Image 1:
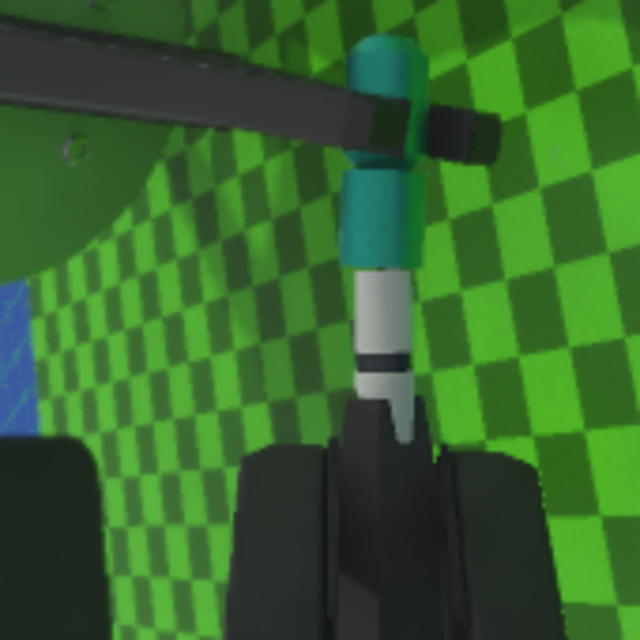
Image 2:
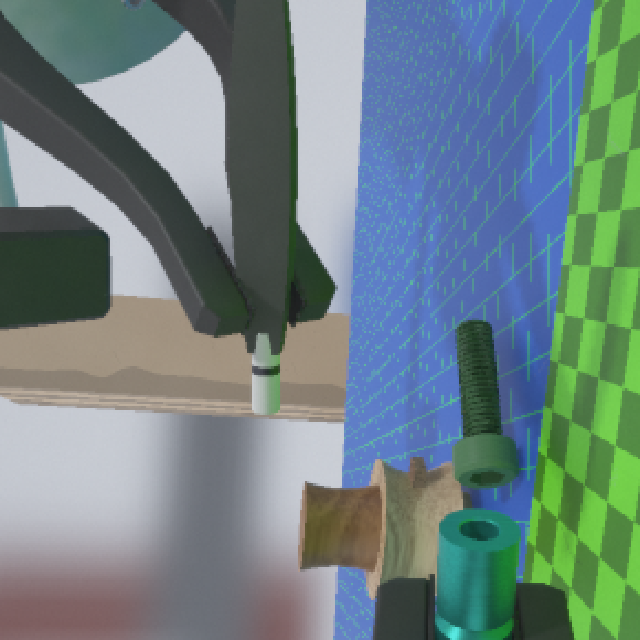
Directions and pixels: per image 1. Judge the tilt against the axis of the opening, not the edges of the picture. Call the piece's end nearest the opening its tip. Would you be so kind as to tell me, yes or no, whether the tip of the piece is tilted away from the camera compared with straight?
Yes

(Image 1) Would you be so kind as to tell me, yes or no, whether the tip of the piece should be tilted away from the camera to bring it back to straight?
No

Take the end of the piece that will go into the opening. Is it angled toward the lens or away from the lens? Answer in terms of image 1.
Away from the lens

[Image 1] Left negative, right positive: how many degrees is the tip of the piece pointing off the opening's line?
-3.0°

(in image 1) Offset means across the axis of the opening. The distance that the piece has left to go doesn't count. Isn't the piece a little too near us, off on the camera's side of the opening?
Yes

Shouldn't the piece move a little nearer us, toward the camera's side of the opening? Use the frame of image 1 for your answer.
No
